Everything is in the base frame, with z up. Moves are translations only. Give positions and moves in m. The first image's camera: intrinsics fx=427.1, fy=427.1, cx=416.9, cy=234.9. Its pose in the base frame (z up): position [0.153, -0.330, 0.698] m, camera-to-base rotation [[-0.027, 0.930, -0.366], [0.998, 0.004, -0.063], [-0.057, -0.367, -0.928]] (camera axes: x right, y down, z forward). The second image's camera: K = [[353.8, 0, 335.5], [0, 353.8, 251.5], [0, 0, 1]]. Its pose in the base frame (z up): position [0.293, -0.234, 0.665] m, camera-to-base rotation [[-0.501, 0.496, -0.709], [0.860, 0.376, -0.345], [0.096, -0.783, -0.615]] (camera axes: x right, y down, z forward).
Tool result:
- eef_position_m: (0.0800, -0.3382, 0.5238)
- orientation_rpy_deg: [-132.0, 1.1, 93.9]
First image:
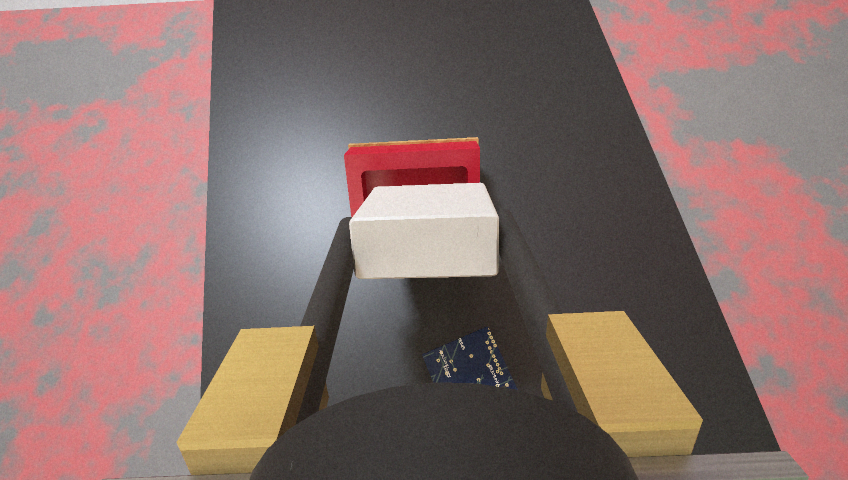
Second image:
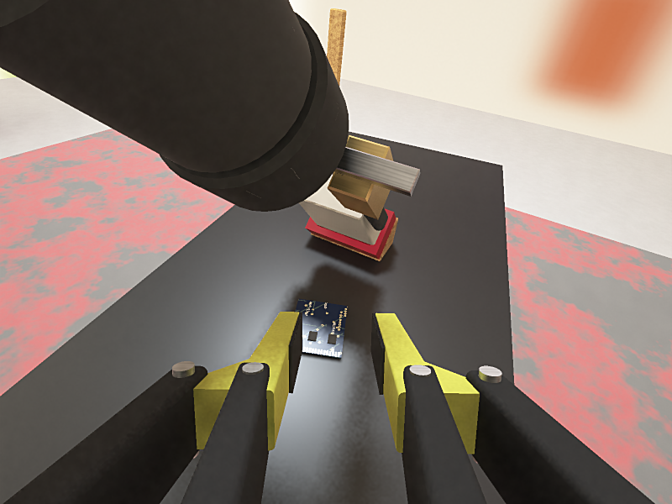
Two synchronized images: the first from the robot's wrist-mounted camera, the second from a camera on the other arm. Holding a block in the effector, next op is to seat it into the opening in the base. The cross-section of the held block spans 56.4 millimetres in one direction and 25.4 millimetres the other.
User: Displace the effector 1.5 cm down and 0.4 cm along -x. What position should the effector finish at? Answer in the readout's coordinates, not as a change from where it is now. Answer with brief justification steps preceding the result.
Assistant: Now at (0.0800, -0.3382, 0.5238)
Move by (-0.0040, 0.0000, -0.0150)
x: 0.0800 - 0.0040 = 0.0760
y: -0.3382 + 0.0000 = -0.3382
z: 0.5238 - 0.0150 = 0.5088
Answer: (0.0760, -0.3382, 0.5088)
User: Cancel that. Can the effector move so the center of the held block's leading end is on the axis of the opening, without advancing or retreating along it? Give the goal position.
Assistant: (0.0781, -0.3460, 0.5261)
